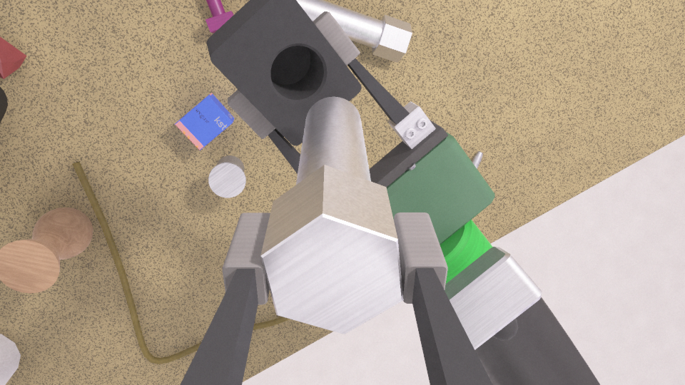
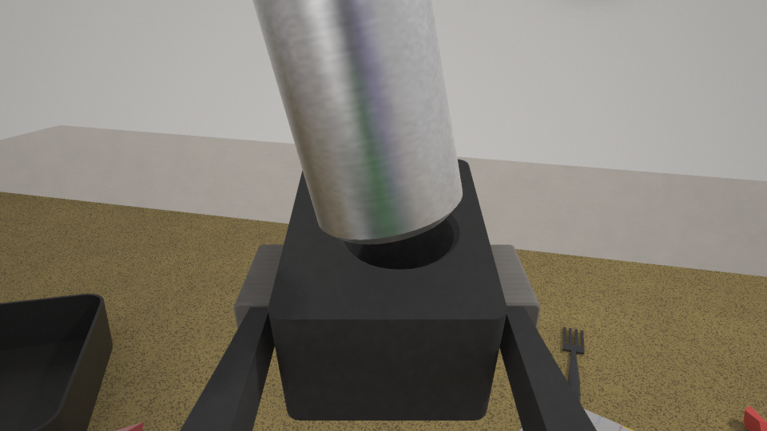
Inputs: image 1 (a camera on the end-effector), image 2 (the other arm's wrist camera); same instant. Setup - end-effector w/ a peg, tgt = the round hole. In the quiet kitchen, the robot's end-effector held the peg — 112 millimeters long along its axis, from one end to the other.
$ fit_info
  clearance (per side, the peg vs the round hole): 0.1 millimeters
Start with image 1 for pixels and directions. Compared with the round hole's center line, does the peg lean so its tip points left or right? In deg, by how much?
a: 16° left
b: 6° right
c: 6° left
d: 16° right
d
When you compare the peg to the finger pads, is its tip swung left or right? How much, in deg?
0°
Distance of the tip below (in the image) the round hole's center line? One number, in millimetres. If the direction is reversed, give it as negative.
+17.9
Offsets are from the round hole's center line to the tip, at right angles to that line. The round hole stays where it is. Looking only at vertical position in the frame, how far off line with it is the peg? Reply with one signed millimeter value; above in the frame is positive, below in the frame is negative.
-17.9 mm
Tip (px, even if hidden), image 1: (333, 122)
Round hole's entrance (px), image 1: (298, 74)
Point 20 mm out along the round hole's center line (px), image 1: (308, 86)
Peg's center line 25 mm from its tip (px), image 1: (333, 143)
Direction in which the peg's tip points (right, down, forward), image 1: [-0.02, -0.48, 0.88]
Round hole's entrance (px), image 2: (398, 228)
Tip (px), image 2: (391, 213)
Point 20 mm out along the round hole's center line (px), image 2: (400, 151)
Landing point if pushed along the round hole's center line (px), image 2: (390, 294)
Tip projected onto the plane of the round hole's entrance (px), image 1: (322, 108)
